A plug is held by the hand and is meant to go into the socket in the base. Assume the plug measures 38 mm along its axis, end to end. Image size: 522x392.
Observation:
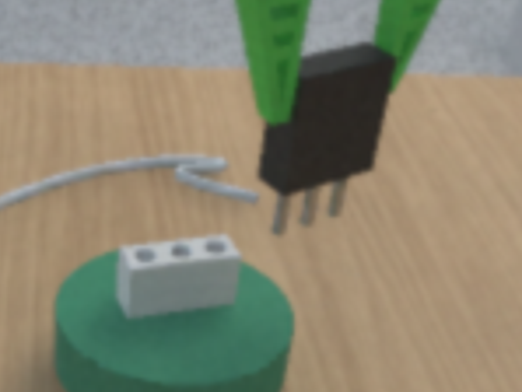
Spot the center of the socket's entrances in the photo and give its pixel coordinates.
(180, 250)
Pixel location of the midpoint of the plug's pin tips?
(306, 222)
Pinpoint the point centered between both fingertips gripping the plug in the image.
(328, 103)
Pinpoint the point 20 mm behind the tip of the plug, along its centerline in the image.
(321, 140)
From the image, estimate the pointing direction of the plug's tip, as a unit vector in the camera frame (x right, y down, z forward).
[-0.06, 0.79, 0.61]
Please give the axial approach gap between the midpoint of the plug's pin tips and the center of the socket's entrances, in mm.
3.6
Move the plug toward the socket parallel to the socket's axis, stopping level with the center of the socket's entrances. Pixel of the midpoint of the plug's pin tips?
(304, 237)
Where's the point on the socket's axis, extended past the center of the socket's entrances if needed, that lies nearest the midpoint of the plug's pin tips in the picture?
(181, 236)
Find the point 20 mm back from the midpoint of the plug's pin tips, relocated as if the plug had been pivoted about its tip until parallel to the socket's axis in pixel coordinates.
(321, 140)
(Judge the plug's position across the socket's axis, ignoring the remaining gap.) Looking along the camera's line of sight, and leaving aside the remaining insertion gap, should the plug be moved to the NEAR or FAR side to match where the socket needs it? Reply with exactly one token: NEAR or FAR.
NEAR
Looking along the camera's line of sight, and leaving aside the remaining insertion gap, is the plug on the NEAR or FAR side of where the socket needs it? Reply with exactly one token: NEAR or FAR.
FAR
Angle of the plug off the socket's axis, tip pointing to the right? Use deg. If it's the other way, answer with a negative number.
-0.1
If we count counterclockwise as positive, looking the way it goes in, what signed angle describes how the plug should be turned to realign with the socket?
-16.1°
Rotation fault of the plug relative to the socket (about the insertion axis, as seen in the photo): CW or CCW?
CCW
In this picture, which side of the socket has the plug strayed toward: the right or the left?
It has strayed toward the right.
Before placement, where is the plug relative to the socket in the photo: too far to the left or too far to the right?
It's too far to the right.
